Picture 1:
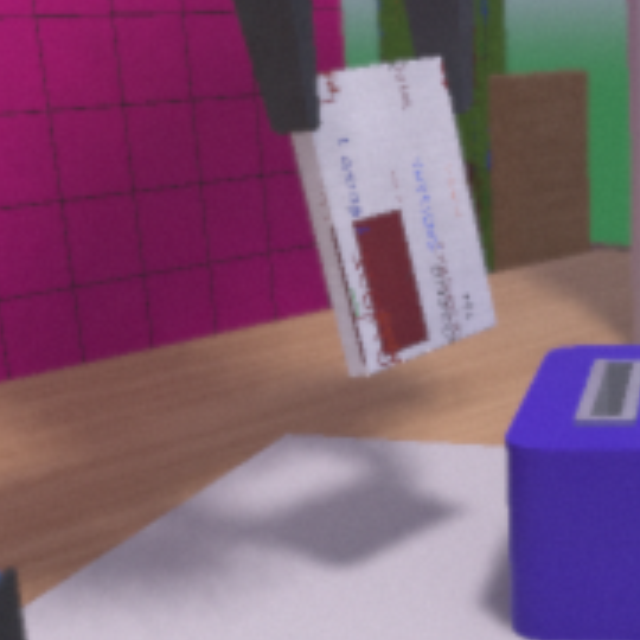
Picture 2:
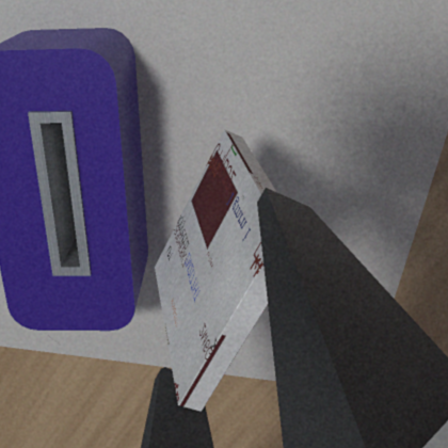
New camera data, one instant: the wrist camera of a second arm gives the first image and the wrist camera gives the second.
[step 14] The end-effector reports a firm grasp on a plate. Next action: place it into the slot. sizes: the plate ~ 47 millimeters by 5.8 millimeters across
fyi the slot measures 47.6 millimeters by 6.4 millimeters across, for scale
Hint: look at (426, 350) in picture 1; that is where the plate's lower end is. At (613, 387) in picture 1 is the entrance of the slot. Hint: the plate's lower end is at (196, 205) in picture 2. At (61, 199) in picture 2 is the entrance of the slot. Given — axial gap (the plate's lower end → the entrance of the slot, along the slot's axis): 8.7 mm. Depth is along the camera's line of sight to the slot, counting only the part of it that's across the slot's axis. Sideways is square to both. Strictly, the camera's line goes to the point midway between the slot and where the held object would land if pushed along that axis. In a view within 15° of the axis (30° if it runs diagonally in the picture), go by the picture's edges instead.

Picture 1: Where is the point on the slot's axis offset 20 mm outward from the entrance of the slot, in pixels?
(613, 299)

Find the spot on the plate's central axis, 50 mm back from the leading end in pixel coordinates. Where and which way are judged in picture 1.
(376, 124)

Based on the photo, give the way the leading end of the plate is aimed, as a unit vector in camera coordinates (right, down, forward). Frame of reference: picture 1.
[0.20, 0.94, 0.29]

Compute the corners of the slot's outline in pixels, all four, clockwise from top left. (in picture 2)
(39, 123), (61, 122), (80, 267), (60, 267)

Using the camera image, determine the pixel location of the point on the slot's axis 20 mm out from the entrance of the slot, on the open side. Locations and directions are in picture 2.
(44, 225)

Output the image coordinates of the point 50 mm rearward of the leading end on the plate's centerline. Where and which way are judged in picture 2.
(228, 298)

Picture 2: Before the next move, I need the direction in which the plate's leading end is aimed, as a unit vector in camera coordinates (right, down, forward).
[-0.12, -0.52, 0.85]

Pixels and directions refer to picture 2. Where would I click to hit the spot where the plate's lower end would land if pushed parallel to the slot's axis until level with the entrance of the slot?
(197, 194)

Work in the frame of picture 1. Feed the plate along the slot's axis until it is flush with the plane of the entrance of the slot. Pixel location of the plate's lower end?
(428, 387)

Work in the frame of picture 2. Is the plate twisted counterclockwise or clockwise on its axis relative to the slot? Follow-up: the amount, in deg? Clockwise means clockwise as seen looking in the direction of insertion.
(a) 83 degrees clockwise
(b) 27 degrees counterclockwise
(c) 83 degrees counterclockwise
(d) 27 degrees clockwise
d

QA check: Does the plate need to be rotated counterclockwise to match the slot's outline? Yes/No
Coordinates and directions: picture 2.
Yes

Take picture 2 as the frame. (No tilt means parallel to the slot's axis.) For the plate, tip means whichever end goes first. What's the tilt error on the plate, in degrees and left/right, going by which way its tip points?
11° left

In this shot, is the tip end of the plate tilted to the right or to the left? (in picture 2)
It's tilted to the left.

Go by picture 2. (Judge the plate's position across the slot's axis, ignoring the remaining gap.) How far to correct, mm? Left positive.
38 mm

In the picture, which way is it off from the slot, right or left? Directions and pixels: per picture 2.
right

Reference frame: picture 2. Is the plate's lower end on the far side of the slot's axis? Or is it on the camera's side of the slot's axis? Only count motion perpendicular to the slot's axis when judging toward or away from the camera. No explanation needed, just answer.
Camera's side

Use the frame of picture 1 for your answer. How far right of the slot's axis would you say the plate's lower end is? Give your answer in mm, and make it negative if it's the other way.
-42

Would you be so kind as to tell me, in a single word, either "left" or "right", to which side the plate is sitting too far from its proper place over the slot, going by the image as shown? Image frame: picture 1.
left

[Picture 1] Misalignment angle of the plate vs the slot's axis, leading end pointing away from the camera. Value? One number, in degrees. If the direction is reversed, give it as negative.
-4

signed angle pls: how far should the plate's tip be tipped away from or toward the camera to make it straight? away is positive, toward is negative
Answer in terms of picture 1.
+4°
